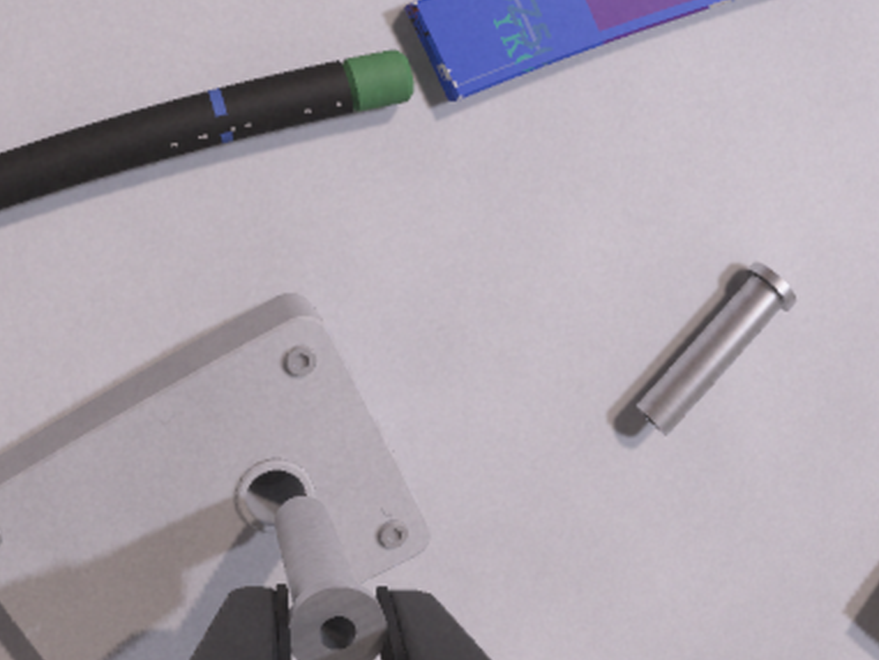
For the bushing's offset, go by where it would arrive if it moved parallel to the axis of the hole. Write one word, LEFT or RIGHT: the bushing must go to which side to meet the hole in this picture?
LEFT
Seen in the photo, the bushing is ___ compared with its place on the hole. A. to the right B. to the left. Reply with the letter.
A
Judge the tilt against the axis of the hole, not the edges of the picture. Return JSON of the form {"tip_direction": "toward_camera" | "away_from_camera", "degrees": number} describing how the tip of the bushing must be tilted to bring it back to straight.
{"tip_direction": "toward_camera", "degrees": 3}
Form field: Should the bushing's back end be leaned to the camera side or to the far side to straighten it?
The back end should be leaned 3° to the far side.
